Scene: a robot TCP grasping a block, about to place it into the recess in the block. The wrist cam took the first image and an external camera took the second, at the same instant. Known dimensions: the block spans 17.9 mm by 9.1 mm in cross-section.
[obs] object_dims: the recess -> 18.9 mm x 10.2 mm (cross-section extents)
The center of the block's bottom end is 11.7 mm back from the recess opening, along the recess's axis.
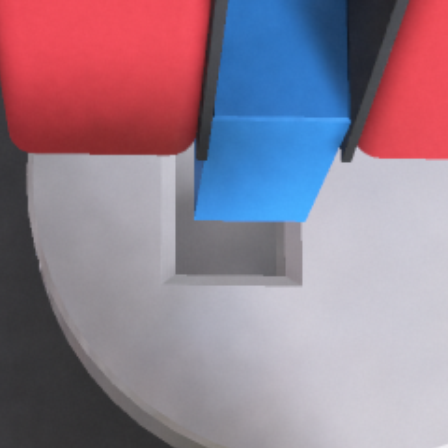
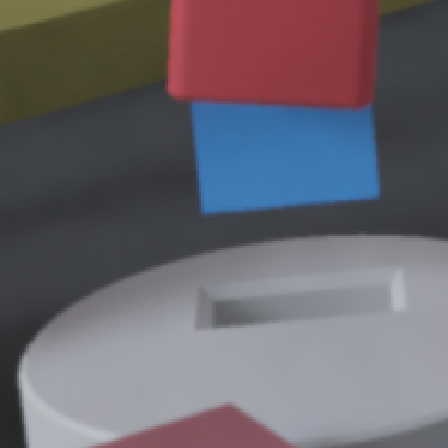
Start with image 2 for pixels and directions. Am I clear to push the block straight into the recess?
Yes. It's lined up and straight, so push it straight in.
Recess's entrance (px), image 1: [231, 171]
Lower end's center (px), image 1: [248, 117]
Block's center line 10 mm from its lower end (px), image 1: [262, 61]
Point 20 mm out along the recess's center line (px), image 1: [255, 73]
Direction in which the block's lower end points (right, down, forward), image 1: [-0.02, 0.14, 0.99]
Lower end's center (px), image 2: [291, 192]
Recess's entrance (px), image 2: [300, 297]
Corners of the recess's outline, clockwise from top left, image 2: [212, 288], [389, 271], [392, 305], [208, 324]
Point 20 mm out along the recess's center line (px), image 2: [283, 114]
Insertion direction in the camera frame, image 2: [0.06, 0.97, 0.26]
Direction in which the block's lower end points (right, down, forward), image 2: [0.06, 0.97, 0.25]
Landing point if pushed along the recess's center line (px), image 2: [301, 298]
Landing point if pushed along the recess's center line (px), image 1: [235, 170]

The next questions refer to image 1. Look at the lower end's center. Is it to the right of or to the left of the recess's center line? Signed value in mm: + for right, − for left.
0.4

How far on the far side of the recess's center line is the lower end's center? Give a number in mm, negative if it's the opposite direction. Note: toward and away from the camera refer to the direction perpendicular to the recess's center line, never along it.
0.2
